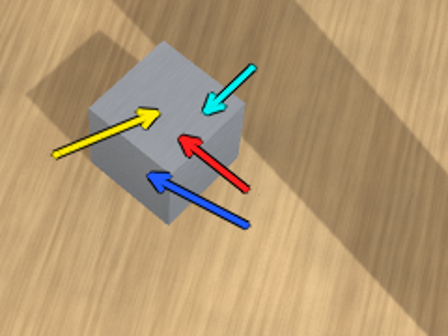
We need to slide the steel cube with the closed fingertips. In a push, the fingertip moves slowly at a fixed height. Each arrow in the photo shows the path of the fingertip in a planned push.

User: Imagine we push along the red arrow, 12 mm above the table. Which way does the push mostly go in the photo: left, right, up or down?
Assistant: left

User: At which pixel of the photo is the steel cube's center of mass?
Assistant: [165, 133]

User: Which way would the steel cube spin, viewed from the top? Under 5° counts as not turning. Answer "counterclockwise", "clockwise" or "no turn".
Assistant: counterclockwise
